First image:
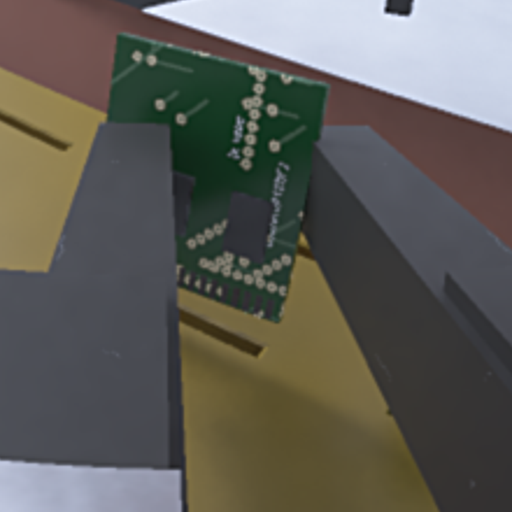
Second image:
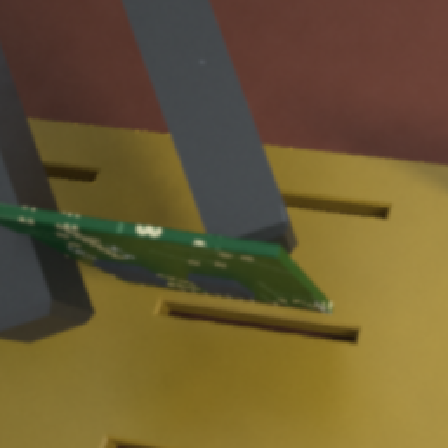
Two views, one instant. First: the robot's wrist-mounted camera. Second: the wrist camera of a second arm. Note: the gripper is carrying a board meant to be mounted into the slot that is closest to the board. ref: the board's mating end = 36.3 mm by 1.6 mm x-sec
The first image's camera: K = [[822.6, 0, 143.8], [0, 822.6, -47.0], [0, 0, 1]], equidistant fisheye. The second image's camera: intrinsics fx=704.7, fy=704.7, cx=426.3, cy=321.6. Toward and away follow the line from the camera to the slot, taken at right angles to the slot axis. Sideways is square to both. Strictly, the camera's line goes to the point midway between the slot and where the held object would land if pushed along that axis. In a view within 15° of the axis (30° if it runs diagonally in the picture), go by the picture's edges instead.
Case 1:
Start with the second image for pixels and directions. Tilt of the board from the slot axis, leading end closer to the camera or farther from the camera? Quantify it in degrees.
Farther, 16°
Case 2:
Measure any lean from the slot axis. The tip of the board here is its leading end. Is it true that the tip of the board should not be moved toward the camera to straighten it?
No
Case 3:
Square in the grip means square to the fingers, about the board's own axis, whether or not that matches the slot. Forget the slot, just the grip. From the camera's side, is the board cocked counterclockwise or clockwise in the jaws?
clockwise
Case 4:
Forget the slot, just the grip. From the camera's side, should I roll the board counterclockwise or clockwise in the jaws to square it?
counterclockwise
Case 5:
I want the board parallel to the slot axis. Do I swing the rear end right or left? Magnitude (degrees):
Right, 9°
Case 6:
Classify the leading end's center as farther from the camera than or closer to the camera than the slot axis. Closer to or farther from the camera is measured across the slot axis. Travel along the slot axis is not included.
Farther
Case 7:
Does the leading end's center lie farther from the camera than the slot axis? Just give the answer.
Yes
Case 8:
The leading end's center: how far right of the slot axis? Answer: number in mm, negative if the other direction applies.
-1.5
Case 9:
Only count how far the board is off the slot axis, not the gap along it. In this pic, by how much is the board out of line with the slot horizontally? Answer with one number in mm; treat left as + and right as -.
+1.5 mm
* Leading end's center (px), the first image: (181, 286)
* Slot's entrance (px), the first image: (166, 306)
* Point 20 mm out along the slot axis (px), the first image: (173, 223)
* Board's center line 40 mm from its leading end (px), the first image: (218, 58)
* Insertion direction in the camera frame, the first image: [-0.04, 0.92, 0.40]
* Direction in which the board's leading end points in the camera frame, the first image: [-0.13, 0.99, 0.11]
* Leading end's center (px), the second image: (229, 294)
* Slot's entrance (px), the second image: (255, 320)
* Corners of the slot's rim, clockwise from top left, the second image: (161, 299), (358, 328), (354, 342), (156, 312)
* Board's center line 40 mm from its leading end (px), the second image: (125, 228)
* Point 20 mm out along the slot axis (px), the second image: (220, 262)
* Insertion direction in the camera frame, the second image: [0.05, 0.45, 0.89]
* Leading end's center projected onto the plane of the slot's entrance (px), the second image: (242, 314)
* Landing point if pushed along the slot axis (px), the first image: (178, 315)
